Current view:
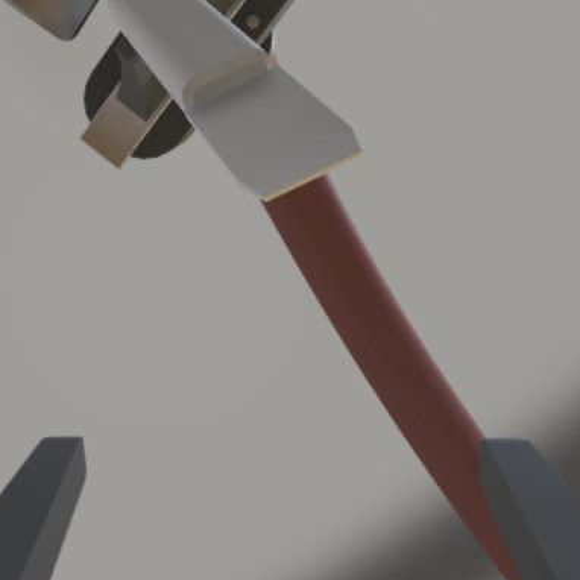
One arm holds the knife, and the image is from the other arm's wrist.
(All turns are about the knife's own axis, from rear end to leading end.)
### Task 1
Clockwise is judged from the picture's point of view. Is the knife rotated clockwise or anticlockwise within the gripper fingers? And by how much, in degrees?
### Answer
Clockwise, 30.7 degrees

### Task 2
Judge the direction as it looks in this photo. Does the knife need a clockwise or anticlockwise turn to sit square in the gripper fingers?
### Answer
Anticlockwise

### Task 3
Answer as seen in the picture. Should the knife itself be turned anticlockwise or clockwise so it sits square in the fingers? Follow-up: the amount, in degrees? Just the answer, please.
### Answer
Anticlockwise, 30.7 degrees
